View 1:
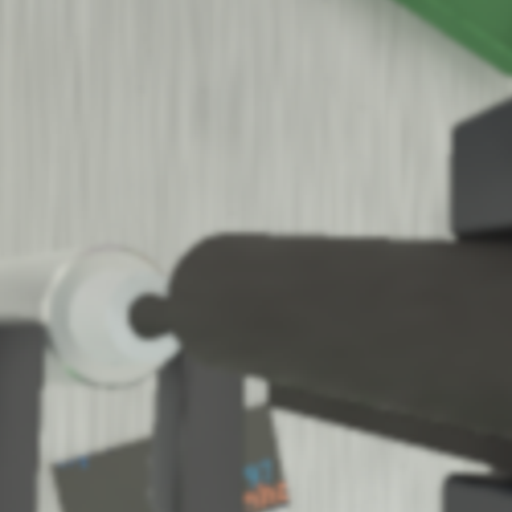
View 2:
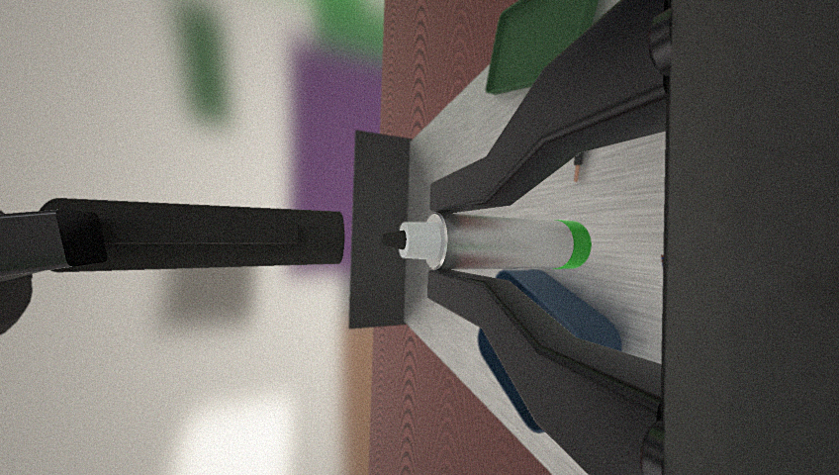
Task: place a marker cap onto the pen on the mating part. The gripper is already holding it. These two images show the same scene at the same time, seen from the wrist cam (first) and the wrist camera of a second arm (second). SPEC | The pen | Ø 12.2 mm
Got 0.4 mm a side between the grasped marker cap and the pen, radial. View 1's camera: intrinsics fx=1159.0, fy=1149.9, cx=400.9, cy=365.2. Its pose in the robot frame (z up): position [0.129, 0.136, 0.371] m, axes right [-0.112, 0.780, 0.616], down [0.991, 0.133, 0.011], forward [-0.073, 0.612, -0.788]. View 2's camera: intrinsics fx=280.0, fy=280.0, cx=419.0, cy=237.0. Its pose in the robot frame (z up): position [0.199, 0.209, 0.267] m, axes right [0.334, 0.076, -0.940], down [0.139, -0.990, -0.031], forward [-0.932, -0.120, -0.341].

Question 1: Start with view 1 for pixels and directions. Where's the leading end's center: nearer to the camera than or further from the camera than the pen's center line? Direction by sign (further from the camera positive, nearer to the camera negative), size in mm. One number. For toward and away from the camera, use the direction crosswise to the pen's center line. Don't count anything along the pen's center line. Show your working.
View 1: leading end at [228, 301], pen at [175, 316]
View 2: leading end at [339, 237], pen at [382, 239]
Let g be the gap along the axis, d the offset away from view 1's camera, and s the offset downward in view 1
s ≈ -1.5 mm
In view 1 it looks 5.7 mm out along the axis: 0.45 g + 0.89 d + 0.01 s = 5.7
In view 2 it looks 12.2 mm out along the axis: 0.97 g + 0.01 d - 0.22 s = 12.2
Solving: g = 12.2 mm, d = 0.2 mm
So: 0.2

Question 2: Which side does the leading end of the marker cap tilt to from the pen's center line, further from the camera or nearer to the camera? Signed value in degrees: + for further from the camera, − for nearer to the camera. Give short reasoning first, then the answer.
If it were straight, the marker cap would be seen about 30° from end-on
It's seen about 28° from end-on
Its tail end leans 30 - 28 = 2° nearer to the camera, so its leading end points further from the camera
So: 2

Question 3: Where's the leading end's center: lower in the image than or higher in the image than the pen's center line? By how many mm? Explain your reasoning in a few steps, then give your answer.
Leading end at [228, 301], pen at [175, 316]
Gap along the axis ≈ 12.1 mm
Pushed straight on, it lands at [176, 303]
Its miss has a component of 12.5 px toward the top of the picture
Scale that way ≈ 8.53 px/mm
Offset = 12.5 / 8.53 = 1.5 mm
So: higher, 1.5 mm

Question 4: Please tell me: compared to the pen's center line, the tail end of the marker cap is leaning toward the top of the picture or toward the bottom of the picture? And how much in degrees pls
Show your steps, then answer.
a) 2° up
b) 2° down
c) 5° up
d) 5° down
Leading end at [228, 301]
30 mm back along its center line: [391, 323]
If it were straight, that would be at [398, 294]
The difference has a component of 29.1 px toward the bottom of the picture
At about 11.32 px/mm, that's 29.1 / 11.32 = 2.6 mm
Its tail end leans asin(2.6 / 30) = 5° that way, so its leading end points toward the top of the picture
So: d
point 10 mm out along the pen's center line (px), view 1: [217, 315]
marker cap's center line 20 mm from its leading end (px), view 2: [260, 236]
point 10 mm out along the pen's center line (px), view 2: [348, 238]
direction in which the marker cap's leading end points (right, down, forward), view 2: [0.90, 0.01, 0.43]
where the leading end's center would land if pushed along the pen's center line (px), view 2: [381, 238]
